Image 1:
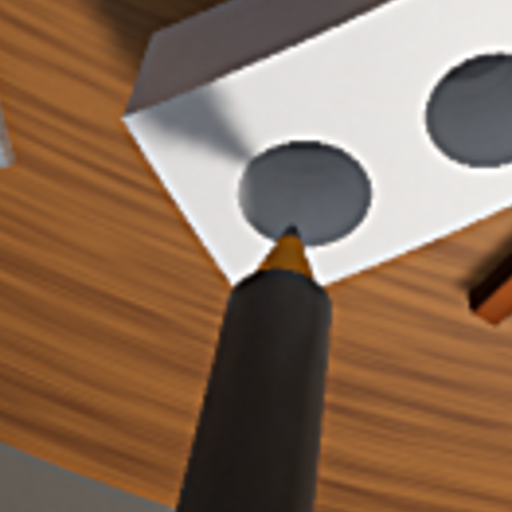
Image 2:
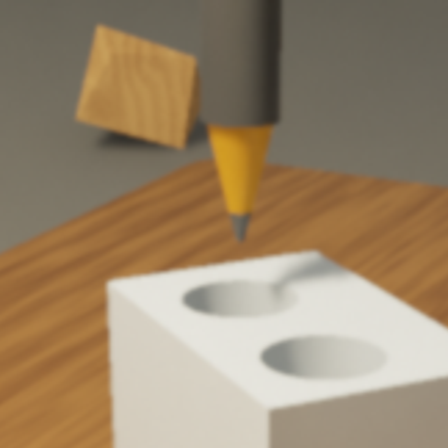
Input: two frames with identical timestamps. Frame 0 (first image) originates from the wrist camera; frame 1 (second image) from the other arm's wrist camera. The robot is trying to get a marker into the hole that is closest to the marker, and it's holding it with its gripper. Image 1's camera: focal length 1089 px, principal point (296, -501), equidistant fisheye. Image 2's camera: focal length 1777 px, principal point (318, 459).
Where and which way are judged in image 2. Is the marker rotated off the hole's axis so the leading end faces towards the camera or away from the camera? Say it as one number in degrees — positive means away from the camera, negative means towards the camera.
-4
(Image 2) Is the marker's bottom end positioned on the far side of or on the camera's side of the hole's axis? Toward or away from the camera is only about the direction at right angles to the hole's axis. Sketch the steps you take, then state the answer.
Image 2: leading end at (240, 240), hole at (239, 298)
Image 1: leading end at (292, 228), hole at (304, 195)
Let g be the gap along the axis, d the offset away from image 2's camera, and s the offset to the right in image 2
s ≈ 0.2 mm
In image 2 it looks 10.6 mm out along the axis: 0.95 g + 0.33 d = 10.6
In image 1 it looks -1.9 mm across the axis (right is positive): -1.0 d - 0.04 s = -1.9
Solving: g = 10.5 mm, d = 1.9 mm
=> far side
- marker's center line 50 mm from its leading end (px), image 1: (258, 438)
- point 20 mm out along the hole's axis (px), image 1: (304, 261)
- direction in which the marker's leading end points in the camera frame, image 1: [0.07, 0.10, 0.99]
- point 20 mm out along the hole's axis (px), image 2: (239, 193)
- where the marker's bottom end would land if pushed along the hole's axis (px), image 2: (240, 295)
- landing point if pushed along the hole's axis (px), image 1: (292, 195)
